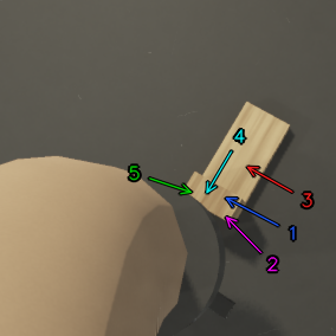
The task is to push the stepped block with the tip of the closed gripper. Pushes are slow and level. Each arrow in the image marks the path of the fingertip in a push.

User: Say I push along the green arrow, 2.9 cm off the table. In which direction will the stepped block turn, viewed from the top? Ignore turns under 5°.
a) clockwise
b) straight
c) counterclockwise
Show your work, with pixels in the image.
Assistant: The push goes from [149, 178] to [190, 192].
In the image, it goes mostly right.
The center of mass is at [230, 176]. Projected to the push's height, it's at [227, 173].
The push's line passes below the center of mass.
Pushing right, below the center of mass, turns it counterclockwise.
Answer: c
